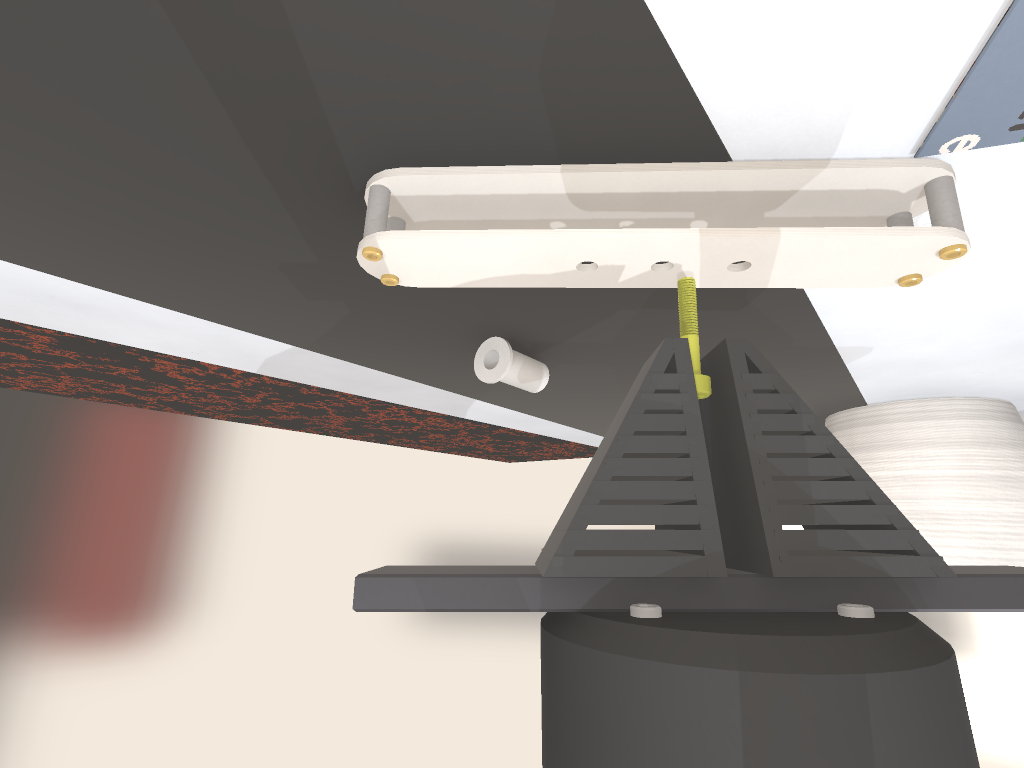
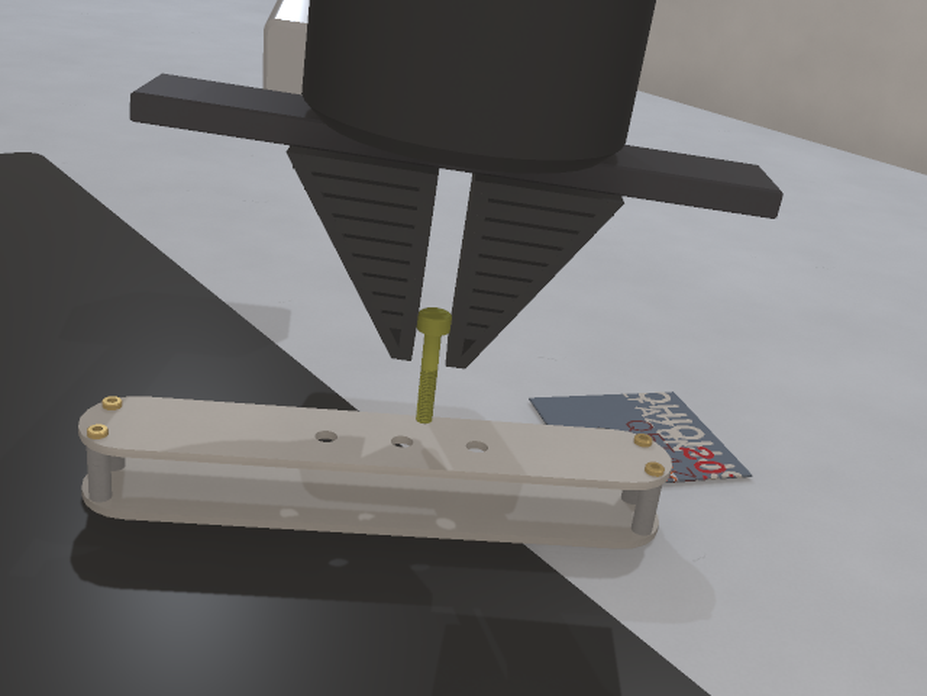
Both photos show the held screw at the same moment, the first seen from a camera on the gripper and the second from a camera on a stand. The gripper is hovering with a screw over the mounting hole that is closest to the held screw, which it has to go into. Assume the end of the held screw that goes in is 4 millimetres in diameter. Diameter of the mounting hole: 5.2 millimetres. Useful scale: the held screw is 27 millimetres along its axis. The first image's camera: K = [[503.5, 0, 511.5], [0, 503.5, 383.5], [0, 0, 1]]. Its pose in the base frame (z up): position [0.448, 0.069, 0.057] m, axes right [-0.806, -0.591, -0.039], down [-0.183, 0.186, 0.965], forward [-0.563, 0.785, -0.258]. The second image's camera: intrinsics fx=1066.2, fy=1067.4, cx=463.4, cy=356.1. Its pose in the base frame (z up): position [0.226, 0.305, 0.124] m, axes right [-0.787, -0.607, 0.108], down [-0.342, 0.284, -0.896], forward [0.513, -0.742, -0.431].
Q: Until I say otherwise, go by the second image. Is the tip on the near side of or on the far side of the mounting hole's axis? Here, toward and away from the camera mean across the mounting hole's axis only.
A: far side
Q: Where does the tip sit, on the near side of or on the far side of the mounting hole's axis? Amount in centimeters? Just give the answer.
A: 0.27 cm to the far side
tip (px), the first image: (686, 280)
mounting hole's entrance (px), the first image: (662, 266)
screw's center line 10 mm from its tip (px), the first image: (688, 321)
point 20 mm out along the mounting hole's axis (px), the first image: (665, 347)
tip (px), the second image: (423, 419)
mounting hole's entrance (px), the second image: (402, 441)
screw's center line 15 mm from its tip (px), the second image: (430, 362)
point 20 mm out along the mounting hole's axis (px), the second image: (409, 364)
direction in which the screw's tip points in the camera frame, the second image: [-0.11, 0.90, 0.43]
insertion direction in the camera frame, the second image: [-0.11, 0.90, 0.43]
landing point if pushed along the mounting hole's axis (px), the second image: (422, 437)
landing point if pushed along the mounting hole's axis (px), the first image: (685, 261)
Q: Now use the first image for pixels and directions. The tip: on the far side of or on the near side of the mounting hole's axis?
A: near side
